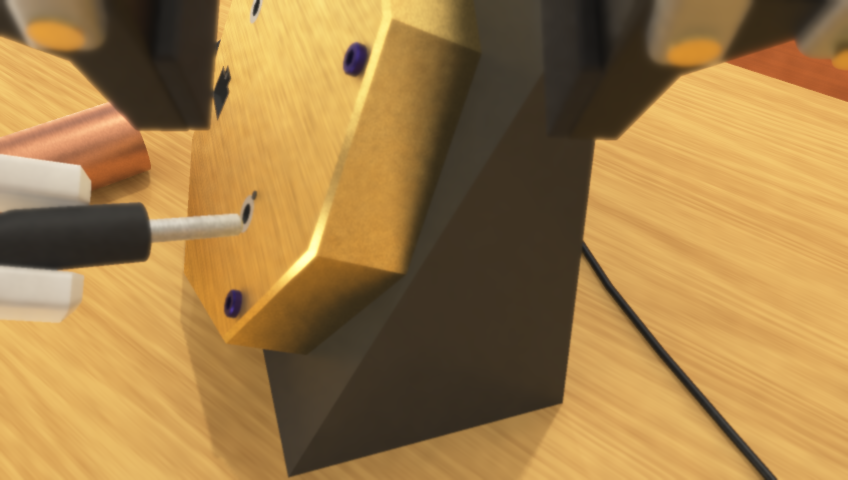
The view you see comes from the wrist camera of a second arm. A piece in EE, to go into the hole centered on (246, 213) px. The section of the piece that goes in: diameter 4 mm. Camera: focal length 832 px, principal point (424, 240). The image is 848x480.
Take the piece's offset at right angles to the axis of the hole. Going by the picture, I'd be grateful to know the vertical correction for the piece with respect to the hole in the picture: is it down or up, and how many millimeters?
Up, 2 mm

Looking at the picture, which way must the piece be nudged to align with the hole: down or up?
Up

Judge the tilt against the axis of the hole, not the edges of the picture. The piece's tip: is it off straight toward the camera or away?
Away, by 6.7°.

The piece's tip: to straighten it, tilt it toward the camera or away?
Toward, by 6.7°.

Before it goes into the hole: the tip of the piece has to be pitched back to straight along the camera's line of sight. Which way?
Toward the lens

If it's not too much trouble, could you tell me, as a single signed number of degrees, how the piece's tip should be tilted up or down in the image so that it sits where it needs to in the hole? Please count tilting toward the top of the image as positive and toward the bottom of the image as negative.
-15.8°

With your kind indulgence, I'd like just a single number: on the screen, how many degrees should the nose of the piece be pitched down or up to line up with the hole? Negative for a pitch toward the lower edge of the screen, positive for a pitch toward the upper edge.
-15.8°

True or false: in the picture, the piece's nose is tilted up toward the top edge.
True

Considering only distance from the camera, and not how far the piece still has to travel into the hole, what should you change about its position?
Move it farther from the camera

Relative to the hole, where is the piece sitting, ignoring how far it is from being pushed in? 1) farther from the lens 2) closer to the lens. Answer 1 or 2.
2

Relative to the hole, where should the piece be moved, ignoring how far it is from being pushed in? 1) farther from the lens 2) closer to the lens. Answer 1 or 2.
1
